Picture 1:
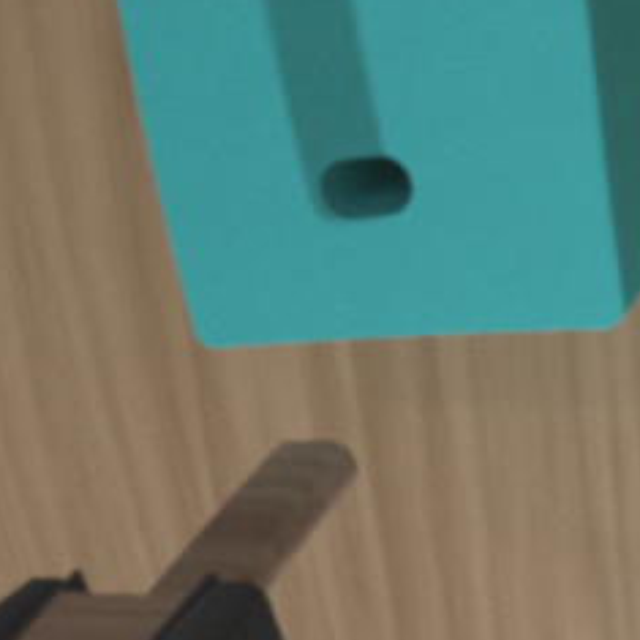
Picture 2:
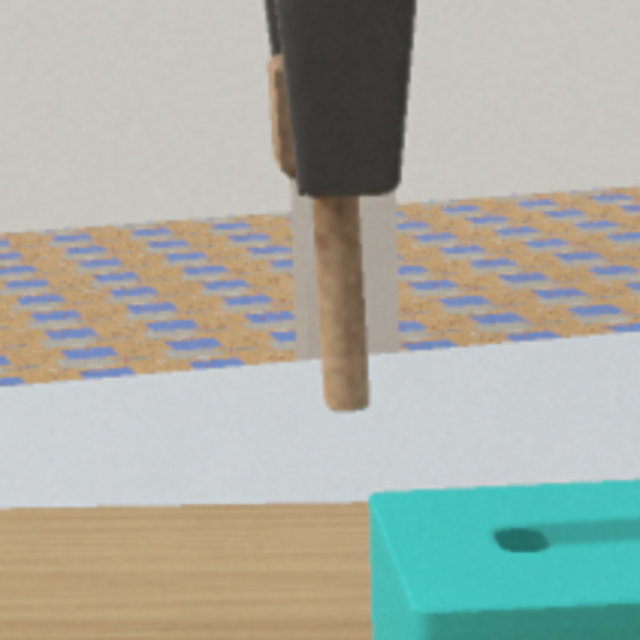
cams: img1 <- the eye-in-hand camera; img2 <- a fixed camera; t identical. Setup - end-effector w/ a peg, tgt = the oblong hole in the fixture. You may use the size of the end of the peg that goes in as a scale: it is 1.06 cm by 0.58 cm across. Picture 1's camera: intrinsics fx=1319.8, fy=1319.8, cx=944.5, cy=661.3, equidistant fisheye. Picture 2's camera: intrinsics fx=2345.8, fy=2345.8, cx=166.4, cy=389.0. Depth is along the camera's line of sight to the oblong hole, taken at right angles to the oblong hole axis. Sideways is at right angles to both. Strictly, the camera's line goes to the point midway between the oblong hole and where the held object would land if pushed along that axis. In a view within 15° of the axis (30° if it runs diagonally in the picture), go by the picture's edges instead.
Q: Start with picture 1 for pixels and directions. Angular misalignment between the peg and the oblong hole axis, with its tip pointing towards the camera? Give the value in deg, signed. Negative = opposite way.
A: +1

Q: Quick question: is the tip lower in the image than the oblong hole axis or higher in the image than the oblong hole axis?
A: lower

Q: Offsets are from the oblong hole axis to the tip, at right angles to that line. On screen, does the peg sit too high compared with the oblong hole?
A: No

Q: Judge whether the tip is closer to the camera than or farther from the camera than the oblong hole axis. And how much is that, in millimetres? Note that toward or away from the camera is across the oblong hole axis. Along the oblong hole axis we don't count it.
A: farther, 13 mm

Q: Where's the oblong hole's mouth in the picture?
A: (365, 187)

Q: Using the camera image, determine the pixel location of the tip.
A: (316, 462)

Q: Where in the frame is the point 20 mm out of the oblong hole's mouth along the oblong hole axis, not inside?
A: (271, 253)

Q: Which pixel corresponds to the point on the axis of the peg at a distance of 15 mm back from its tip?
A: (247, 544)

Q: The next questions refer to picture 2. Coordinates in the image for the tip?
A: (347, 403)

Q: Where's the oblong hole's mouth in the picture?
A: (521, 540)

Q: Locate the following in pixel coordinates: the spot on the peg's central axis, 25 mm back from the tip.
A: (336, 220)

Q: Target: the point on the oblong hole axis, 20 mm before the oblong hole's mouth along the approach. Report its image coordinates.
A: (520, 397)

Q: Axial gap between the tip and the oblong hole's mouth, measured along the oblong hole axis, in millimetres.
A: 20 mm

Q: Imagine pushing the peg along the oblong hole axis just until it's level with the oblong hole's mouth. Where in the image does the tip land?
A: (351, 546)

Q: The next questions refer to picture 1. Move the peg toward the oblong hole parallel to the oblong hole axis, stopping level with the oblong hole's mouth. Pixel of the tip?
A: (397, 378)
